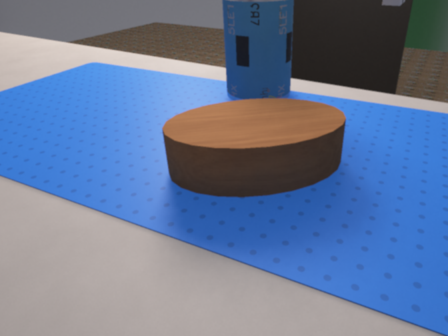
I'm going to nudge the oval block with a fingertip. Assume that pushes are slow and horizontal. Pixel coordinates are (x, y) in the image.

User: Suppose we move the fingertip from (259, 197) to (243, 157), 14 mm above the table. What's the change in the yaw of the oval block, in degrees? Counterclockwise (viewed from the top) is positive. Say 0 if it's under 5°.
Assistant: -14
